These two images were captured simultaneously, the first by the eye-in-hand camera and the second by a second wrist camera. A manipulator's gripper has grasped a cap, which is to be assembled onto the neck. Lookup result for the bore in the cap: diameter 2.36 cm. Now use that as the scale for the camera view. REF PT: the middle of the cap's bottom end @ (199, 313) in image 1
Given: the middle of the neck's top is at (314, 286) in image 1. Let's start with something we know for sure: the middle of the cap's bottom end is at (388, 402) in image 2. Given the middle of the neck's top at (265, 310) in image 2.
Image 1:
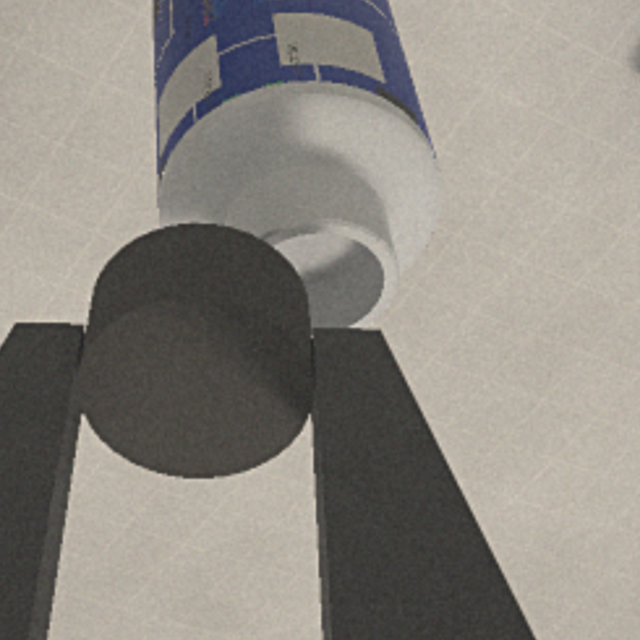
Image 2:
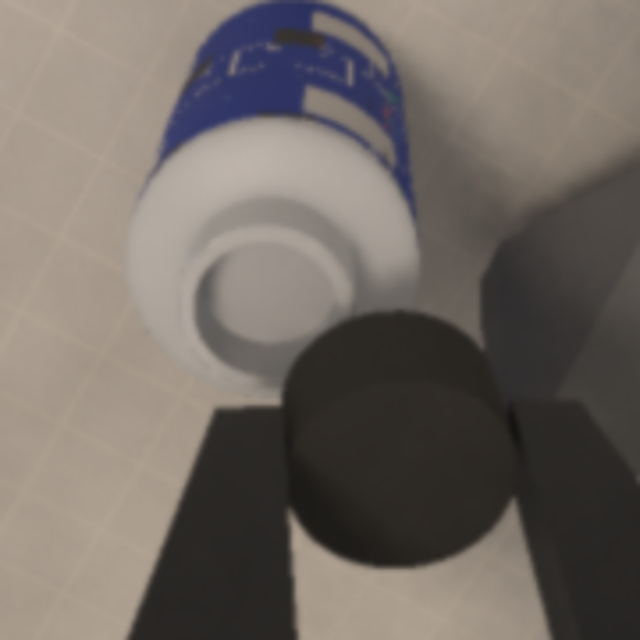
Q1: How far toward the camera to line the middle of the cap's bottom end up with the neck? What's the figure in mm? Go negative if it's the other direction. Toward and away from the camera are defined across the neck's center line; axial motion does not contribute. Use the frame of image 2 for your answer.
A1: 6.7

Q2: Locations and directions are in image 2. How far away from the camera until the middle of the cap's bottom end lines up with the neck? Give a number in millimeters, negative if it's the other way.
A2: -6.7

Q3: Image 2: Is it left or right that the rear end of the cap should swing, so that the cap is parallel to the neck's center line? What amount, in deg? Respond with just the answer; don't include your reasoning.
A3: 5° left

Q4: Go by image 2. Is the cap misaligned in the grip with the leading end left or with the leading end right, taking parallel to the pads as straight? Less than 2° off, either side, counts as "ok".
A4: ok

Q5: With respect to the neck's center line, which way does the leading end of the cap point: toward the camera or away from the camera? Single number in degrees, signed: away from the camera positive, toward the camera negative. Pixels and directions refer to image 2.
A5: -8

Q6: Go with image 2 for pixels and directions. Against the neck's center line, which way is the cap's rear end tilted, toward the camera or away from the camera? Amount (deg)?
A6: 8° away
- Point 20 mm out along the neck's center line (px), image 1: (332, 395)
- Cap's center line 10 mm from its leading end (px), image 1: (197, 362)
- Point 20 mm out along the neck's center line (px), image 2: (257, 376)
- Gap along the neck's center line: 11.8 mm
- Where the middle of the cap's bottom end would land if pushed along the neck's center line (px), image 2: (387, 363)
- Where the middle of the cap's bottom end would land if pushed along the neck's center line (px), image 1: (195, 250)

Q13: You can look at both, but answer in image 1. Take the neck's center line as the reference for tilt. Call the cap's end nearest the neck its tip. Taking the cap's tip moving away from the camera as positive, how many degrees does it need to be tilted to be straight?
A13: -8°

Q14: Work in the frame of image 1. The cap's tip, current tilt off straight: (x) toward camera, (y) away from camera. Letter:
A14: y
